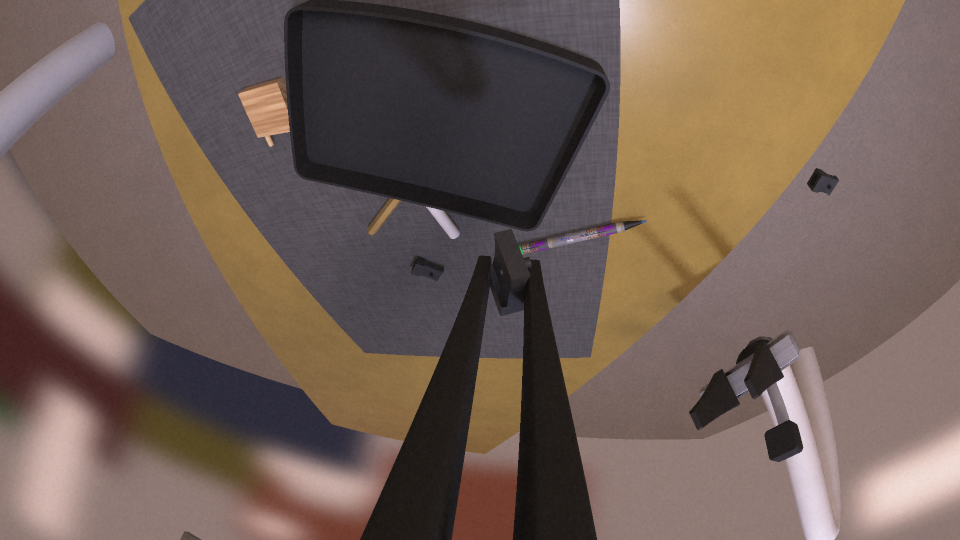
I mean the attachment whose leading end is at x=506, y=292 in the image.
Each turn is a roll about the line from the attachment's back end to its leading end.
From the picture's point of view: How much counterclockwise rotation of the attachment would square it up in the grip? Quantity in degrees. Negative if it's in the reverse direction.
-22

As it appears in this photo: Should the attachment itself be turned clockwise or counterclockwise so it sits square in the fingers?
Clockwise

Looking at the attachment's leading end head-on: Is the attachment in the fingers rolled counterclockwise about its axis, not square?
No

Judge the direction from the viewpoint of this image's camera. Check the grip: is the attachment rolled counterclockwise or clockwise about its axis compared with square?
Counterclockwise
